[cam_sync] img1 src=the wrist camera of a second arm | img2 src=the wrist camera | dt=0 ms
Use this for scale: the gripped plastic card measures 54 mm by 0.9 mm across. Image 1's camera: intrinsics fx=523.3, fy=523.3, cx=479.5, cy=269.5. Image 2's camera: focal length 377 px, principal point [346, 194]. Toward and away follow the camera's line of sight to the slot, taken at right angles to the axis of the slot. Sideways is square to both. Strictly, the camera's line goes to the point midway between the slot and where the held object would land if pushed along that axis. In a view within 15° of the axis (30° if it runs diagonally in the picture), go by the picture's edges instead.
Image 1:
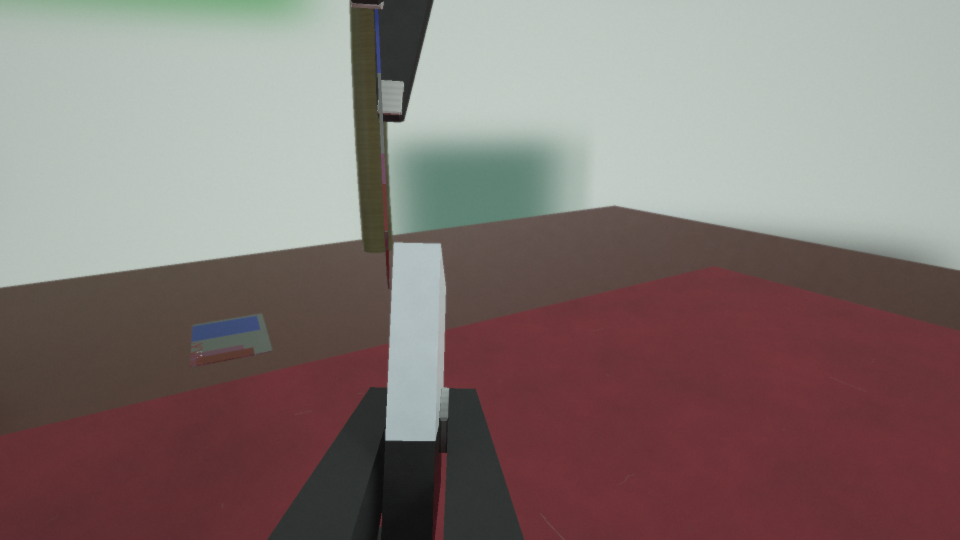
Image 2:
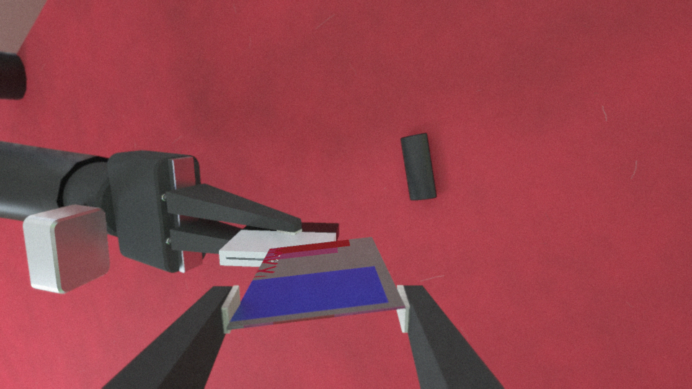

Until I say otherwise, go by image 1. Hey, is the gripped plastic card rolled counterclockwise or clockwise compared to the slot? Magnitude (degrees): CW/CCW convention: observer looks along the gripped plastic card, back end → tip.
counterclockwise, 6.3 deg
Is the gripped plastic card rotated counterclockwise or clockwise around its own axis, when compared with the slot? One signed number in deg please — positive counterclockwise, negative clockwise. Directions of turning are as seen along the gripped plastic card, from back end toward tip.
6.3
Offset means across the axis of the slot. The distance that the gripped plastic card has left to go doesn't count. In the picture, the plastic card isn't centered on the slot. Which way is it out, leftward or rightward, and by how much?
Leftward, 10.2 mm
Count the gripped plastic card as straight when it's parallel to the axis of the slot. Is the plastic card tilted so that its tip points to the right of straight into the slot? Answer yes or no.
yes
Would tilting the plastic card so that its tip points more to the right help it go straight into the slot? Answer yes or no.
no
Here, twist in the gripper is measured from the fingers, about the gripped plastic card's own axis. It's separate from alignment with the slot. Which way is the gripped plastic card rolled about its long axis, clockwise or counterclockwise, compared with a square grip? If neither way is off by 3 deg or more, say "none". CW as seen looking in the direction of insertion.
counterclockwise
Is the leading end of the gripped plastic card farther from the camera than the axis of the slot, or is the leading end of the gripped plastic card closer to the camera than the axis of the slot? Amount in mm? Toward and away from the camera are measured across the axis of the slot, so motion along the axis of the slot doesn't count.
farther, 28.7 mm
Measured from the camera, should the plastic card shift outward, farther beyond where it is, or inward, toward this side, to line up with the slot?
Inward
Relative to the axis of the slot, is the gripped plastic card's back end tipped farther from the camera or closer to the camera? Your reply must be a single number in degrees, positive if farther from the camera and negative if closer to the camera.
8.1
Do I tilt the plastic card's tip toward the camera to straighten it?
No.
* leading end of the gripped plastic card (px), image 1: [387, 265]
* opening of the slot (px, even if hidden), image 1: [426, 270]
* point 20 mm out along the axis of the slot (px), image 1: [428, 191]
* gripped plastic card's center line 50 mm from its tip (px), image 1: [381, 118]
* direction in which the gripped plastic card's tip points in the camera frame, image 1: [0.09, 0.95, -0.29]
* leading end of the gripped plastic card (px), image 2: [321, 243]
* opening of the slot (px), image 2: [273, 259]
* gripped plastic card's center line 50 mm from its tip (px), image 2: [319, 276]
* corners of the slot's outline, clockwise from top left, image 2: [227, 257], [320, 260], [320, 263], [227, 259]
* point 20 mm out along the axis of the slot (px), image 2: [262, 275]
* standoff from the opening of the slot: 5.8 mm
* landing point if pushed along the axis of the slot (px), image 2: [322, 239]
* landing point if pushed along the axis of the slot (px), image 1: [386, 284]
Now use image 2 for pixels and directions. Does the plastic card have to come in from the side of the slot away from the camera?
No
